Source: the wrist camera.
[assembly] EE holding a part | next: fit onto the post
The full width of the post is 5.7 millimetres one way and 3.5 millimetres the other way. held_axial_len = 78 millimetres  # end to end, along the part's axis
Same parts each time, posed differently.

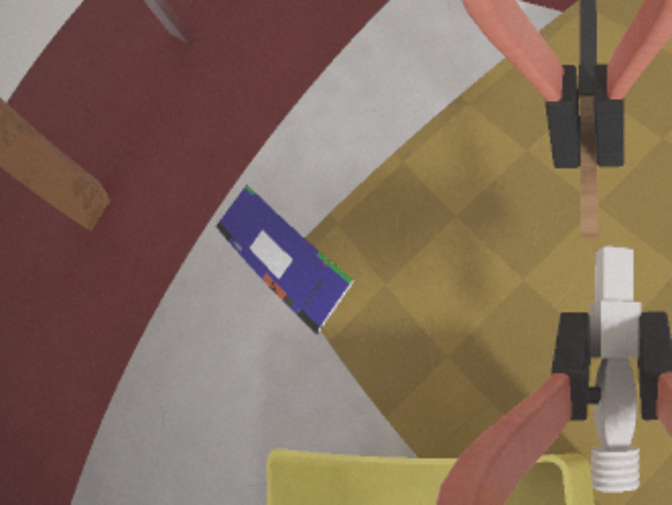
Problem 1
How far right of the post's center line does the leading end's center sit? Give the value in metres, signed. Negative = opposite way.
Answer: +0.0079
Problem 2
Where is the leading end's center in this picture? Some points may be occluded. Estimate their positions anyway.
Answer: (614, 249)

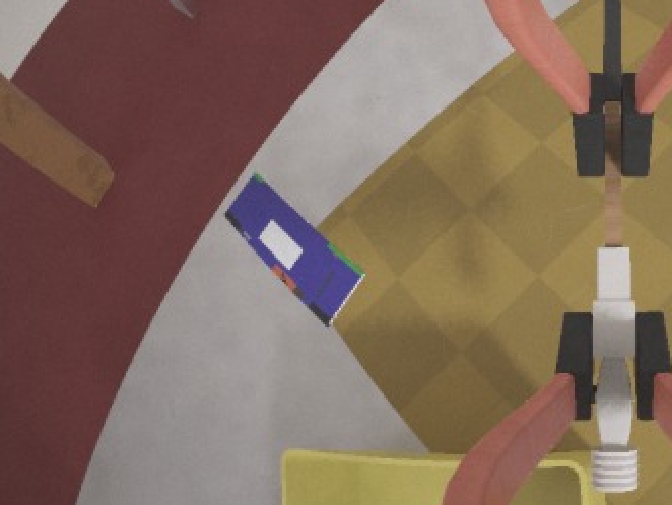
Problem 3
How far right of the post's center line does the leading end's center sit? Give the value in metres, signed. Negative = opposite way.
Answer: 0.0000
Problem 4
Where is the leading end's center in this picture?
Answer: (613, 249)

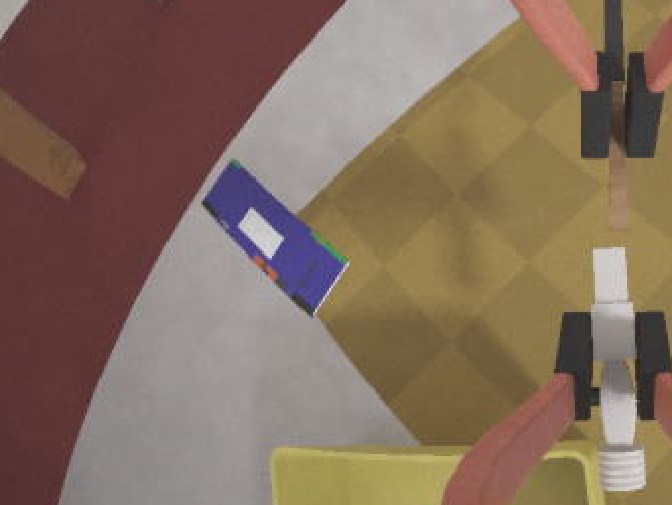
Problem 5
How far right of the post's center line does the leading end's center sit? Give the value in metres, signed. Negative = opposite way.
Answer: -0.0035
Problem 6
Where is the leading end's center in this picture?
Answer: (608, 249)
